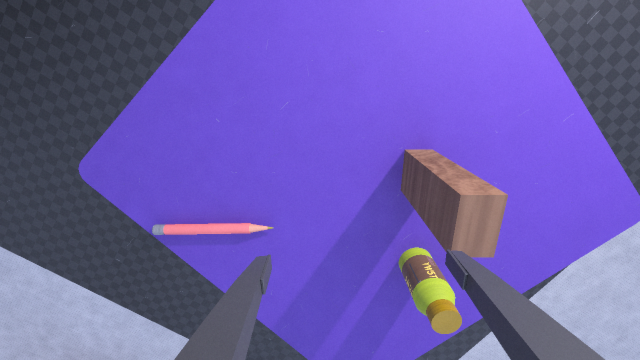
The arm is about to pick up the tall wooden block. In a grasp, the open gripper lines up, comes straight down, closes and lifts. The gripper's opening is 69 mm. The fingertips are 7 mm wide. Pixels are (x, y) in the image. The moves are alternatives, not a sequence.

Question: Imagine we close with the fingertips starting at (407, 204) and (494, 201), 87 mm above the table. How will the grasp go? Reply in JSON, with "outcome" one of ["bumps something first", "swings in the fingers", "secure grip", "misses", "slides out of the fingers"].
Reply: {"outcome": "secure grip"}

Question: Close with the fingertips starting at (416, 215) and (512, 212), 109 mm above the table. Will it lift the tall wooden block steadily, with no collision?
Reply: Yes.

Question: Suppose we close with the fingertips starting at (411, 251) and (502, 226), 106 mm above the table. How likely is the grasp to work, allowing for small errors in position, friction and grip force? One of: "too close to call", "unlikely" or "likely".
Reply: too close to call

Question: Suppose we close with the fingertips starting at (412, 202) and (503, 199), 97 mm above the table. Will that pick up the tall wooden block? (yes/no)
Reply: yes

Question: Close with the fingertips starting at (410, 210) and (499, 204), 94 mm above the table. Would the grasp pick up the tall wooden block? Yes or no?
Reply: Yes

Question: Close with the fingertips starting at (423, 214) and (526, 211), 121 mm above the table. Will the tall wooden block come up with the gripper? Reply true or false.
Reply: true

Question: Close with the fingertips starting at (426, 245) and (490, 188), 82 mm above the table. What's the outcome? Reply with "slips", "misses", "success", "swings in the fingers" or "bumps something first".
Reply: slips

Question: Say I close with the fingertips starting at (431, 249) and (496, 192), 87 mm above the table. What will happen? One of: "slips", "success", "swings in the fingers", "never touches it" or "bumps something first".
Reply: slips

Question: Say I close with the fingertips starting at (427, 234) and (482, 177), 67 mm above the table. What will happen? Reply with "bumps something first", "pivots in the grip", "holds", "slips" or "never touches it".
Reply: slips

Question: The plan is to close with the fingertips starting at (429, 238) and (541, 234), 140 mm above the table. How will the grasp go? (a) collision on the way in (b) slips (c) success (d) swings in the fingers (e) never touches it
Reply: e

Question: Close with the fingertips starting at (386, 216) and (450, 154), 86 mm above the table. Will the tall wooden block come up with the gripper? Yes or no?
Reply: No

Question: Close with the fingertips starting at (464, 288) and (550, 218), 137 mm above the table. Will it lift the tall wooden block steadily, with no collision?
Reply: No

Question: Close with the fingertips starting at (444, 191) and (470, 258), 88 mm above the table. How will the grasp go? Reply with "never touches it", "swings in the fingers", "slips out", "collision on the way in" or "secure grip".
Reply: collision on the way in
